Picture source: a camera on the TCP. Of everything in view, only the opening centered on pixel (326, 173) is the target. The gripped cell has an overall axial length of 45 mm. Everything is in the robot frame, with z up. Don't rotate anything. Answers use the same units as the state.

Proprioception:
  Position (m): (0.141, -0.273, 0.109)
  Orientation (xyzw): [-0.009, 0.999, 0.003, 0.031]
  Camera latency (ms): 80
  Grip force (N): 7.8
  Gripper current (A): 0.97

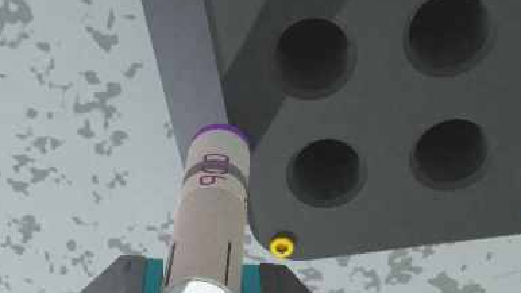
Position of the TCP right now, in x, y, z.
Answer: (0.141, -0.273, 0.109)

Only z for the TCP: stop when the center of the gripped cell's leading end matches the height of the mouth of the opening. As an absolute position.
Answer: (0.141, -0.273, 0.109)

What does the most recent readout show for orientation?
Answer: [-0.009, 0.999, 0.003, 0.031]
